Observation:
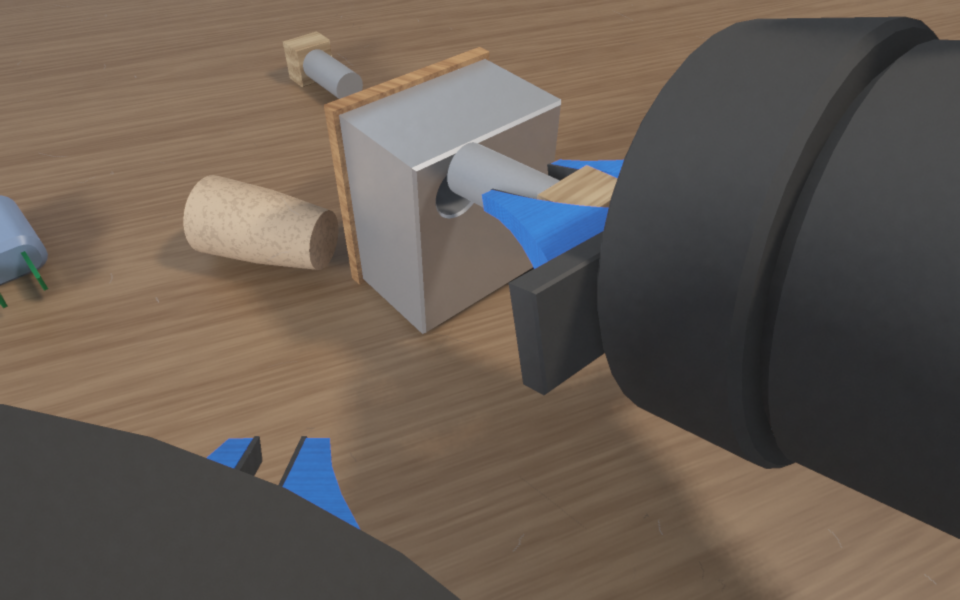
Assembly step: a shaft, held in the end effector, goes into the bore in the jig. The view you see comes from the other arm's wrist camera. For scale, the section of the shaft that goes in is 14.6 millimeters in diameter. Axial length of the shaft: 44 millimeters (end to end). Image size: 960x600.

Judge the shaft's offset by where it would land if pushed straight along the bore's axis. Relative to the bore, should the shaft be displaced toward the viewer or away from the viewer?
Away from the viewer
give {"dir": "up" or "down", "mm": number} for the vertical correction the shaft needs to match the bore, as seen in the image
{"dir": "down", "mm": 6.3}
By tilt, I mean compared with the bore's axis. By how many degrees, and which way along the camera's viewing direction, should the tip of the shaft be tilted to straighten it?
2° away from the camera
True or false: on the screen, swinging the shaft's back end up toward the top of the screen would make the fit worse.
True
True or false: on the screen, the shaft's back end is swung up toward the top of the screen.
True
